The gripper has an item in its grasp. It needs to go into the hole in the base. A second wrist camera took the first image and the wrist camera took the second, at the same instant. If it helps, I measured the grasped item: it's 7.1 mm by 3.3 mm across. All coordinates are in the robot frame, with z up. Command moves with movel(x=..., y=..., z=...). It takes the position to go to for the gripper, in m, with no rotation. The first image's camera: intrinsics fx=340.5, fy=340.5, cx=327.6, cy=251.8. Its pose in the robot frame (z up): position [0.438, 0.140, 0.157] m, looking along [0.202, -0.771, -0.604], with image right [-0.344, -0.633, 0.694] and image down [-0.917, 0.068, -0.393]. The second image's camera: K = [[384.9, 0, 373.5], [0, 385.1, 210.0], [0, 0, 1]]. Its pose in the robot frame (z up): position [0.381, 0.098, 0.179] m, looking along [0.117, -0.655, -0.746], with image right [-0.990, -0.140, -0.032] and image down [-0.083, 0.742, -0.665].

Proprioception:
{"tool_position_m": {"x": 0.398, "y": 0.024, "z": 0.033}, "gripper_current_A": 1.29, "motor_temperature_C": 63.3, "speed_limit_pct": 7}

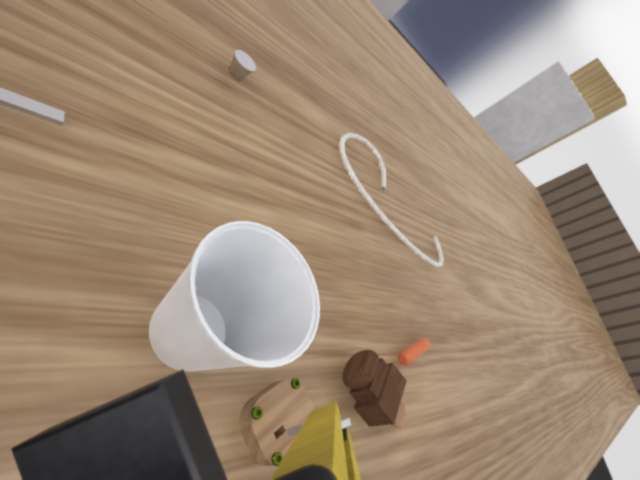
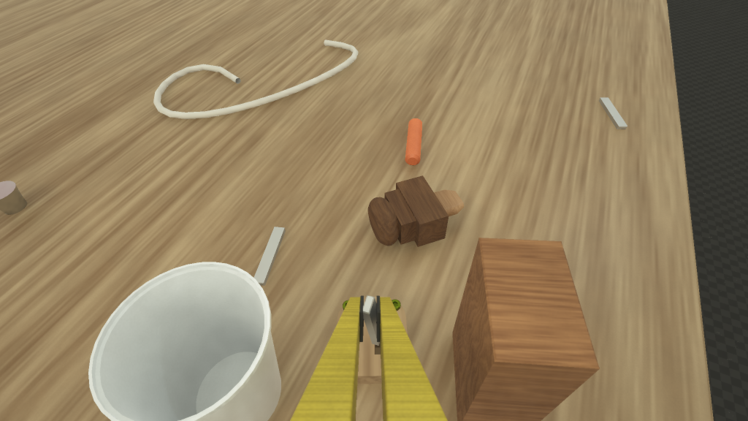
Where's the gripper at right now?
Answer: {"x": 0.398, "y": 0.024, "z": 0.033}

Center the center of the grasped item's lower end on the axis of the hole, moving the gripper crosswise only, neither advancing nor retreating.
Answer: movel(x=0.398, y=0.024, z=0.033)
